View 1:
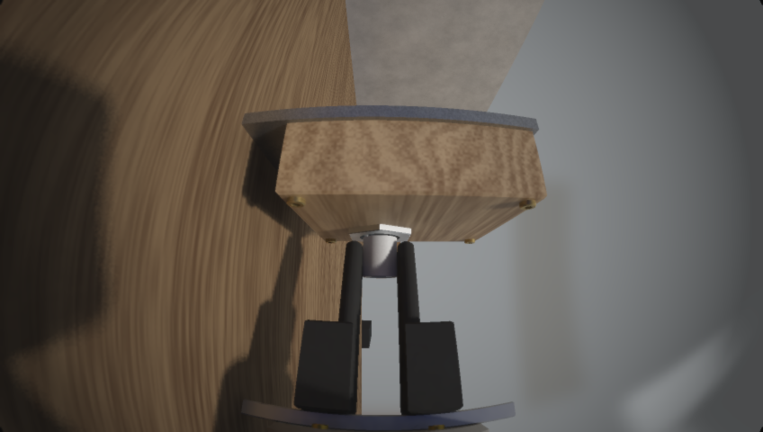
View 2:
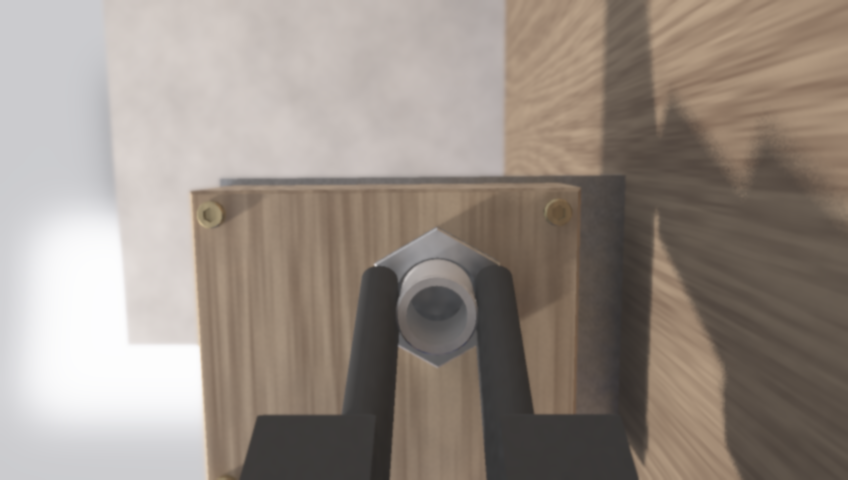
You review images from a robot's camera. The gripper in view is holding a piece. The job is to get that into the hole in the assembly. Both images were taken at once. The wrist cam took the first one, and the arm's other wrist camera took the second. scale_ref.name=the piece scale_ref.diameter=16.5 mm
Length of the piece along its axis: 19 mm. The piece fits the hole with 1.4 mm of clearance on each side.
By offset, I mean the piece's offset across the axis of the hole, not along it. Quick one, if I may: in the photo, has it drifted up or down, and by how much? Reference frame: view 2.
Up, 1 mm
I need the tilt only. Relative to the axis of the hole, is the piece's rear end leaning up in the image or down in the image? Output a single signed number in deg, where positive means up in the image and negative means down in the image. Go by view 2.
0
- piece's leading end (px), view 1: [379, 238]
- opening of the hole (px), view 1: [379, 237]
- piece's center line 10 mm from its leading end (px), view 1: [379, 259]
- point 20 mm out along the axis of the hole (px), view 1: [379, 279]
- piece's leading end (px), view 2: [437, 295]
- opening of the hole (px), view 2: [437, 299]
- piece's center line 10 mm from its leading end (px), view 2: [437, 305]
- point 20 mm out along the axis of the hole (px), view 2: [437, 322]
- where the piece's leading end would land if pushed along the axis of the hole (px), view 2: [437, 295]
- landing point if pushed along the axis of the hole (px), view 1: [379, 238]
